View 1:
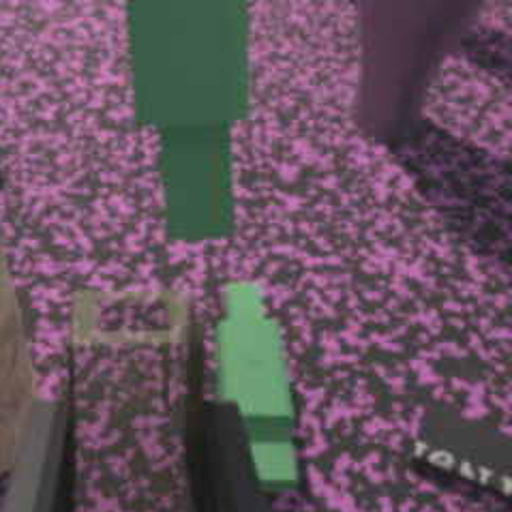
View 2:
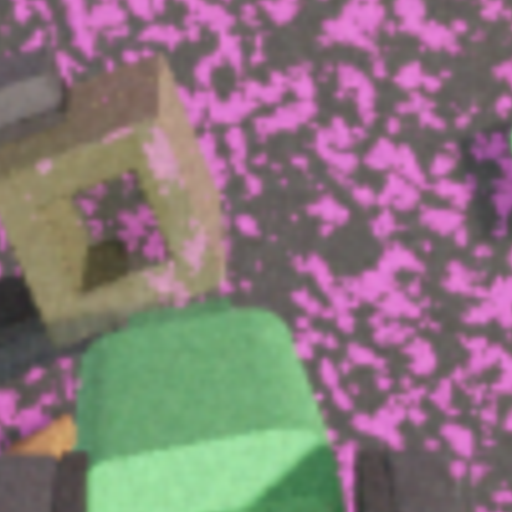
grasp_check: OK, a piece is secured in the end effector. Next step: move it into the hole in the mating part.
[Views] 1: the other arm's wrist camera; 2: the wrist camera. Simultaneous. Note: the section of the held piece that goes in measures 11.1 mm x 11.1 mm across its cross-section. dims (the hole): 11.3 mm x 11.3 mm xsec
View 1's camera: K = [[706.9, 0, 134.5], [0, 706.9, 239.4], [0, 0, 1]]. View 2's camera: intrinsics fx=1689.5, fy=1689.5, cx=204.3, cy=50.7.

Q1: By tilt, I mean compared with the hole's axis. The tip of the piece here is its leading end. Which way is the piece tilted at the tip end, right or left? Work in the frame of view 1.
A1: Right
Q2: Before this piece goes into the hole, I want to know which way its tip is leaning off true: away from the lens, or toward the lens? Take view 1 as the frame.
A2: Toward the lens
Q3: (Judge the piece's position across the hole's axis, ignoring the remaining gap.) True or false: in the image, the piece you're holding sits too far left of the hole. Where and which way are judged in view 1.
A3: False
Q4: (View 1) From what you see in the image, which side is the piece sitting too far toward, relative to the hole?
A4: The right
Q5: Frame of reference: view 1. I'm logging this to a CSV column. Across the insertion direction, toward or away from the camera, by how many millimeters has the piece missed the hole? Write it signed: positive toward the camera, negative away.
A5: -6.4
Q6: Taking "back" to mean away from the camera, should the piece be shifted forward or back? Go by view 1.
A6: forward
